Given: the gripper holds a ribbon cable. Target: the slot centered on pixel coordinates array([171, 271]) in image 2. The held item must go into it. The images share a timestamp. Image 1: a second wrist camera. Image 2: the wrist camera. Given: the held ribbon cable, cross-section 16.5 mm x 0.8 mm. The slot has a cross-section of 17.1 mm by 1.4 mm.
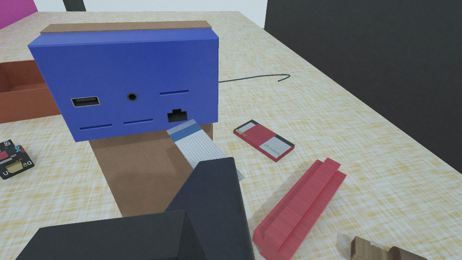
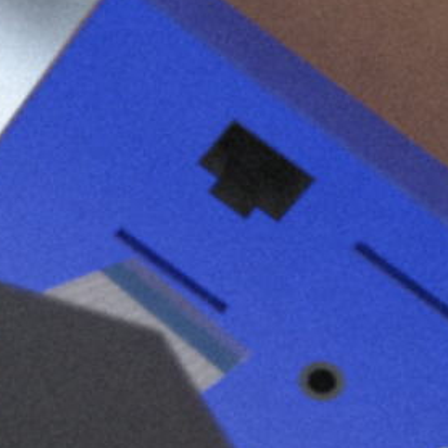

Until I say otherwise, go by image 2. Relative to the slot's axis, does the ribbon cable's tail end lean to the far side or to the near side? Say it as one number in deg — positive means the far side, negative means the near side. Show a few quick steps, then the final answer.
Tip at (190, 306)
10 mm back along its center line: (159, 323)
If it were straight, that would be at (178, 351)
The difference has a component of 18.3 px to the near side
At about 8.67 px/mm, that's 18.3 / 8.67 = 2.1 mm
Its tail end leans asin(2.1 / 10) = 12° that way, so its tip points to the far side
So: -12
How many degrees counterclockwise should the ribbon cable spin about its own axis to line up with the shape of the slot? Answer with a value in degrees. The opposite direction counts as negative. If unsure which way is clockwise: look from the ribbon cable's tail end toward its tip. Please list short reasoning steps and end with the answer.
Across its tip, its midline runs from (132, 259) to (250, 355)
Matched to the slot, that would run from (136, 254) to (246, 359)
So it's rolled about 5° counterclockwise
So: -5
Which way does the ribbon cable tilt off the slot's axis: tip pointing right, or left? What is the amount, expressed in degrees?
Right, 16°
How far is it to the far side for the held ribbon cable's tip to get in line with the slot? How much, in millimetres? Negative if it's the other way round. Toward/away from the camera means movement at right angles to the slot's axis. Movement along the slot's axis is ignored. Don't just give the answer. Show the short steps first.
Image 2: tip at (190, 306), slot at (171, 271)
Image 1: tip at (180, 125), slot at (174, 92)
Let g be the gap along the axis, d the offset away from image 2's camera, and s the offset to the right in image 2
s ≈ 3.3 mm
In image 2 it looks 3.0 mm out along the axis: 0.45 g + 0.89 d - 0.02 s = 3.0
In image 1 it looks 17.8 mm out along the axis: 0.47 g - 0.84 d + 0.26 s = 17.8
Solving: g = 22.2 mm, d = -7.8 mm
So: 7.8
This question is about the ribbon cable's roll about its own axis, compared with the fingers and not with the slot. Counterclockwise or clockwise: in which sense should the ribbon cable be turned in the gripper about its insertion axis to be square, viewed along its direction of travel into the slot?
Counterclockwise
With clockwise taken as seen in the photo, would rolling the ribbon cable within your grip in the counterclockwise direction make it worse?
No
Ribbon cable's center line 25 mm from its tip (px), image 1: (203, 154)
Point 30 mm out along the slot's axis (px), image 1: (180, 120)
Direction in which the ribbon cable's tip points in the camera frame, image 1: [-0.58, -0.58, 0.57]
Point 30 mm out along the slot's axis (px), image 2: (133, 394)
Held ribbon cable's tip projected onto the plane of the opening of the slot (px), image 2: (211, 225)
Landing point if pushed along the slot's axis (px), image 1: (175, 104)
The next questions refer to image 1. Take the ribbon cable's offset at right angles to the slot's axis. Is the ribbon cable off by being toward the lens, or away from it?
Away from the lens, 8.4 mm.
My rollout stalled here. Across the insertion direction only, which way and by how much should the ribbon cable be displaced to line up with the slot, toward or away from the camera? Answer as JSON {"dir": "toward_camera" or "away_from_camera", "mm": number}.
{"dir": "toward_camera", "mm": 8.4}
